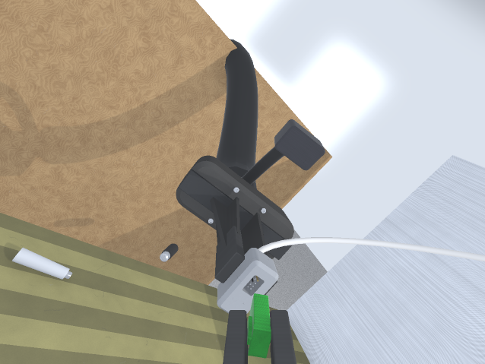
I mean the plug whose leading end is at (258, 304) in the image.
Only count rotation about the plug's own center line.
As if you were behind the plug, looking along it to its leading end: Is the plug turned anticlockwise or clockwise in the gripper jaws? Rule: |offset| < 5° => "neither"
clockwise
